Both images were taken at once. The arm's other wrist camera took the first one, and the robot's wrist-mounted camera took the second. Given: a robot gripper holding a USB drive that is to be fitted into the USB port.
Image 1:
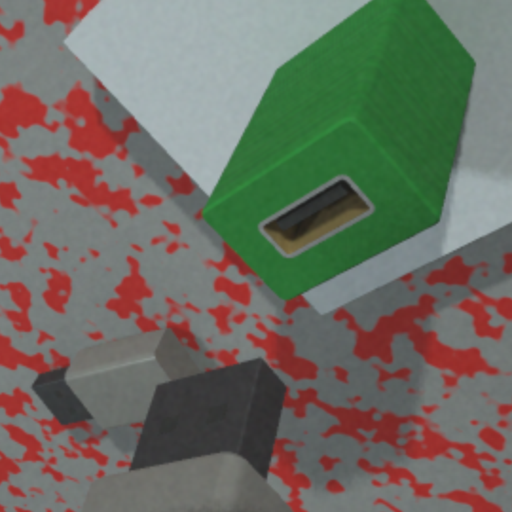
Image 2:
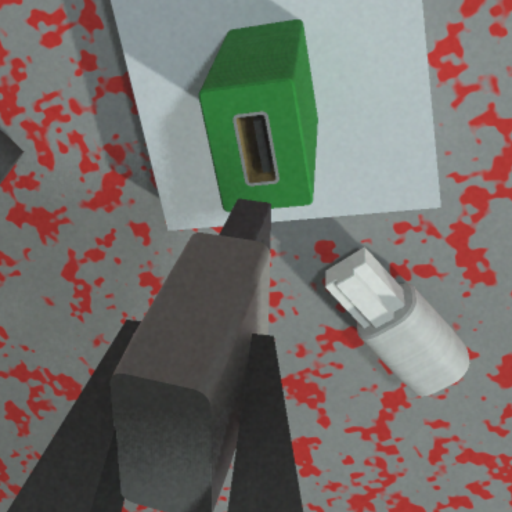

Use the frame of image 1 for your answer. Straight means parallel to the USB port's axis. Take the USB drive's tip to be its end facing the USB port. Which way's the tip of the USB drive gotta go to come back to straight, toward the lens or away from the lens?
Away
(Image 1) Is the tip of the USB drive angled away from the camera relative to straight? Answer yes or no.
no
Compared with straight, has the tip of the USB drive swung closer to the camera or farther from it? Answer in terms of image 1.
closer
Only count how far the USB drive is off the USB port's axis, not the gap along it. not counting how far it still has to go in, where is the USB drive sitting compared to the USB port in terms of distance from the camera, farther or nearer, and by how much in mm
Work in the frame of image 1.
nearer, 0.9 mm
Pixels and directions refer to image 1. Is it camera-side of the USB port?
Yes.
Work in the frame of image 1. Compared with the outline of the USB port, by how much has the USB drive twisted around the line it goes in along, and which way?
Clockwise, 11°.
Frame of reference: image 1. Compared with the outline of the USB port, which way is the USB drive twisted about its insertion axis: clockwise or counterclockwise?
It's twisted clockwise.
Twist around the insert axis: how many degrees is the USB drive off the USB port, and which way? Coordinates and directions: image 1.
11°, clockwise
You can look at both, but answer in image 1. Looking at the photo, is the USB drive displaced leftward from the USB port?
Yes
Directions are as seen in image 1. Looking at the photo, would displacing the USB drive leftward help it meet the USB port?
No
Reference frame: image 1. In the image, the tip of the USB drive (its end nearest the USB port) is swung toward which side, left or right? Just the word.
left
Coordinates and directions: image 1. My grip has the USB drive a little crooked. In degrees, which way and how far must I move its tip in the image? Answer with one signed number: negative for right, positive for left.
-6°
